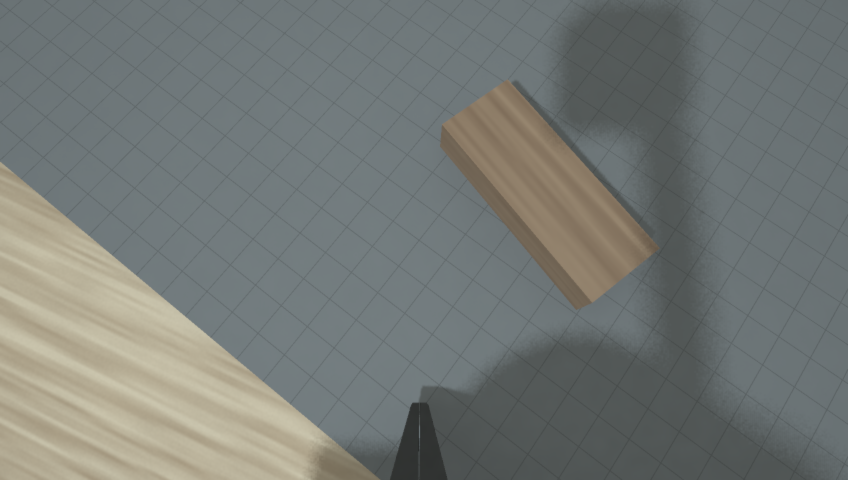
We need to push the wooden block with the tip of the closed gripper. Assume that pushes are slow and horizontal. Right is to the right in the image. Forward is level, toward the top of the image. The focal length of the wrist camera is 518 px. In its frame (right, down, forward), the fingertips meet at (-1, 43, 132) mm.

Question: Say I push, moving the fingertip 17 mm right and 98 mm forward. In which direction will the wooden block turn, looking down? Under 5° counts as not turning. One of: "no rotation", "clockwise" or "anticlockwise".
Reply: clockwise
